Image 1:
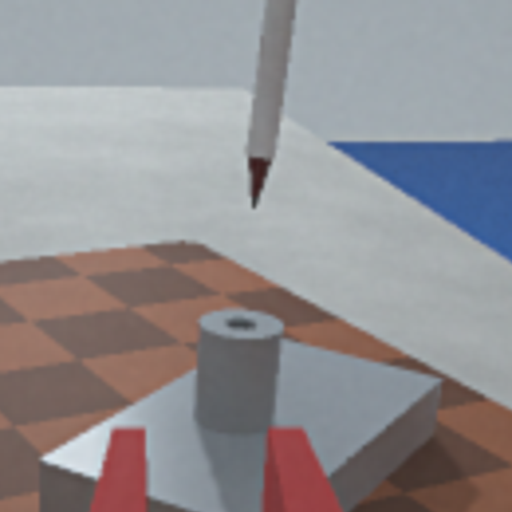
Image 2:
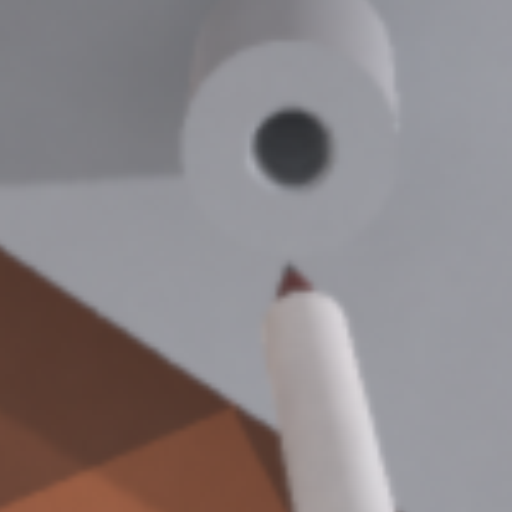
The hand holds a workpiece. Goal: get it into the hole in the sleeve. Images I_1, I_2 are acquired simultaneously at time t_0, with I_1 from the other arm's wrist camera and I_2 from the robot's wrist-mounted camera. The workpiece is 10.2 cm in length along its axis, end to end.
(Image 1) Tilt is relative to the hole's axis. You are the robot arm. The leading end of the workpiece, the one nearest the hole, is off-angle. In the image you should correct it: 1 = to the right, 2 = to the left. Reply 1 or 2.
1

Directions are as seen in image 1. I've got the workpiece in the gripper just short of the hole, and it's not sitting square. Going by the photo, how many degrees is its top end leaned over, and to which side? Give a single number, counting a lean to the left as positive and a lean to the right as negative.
-3°

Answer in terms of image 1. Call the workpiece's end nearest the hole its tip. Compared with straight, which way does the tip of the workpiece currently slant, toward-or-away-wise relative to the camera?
Toward the camera
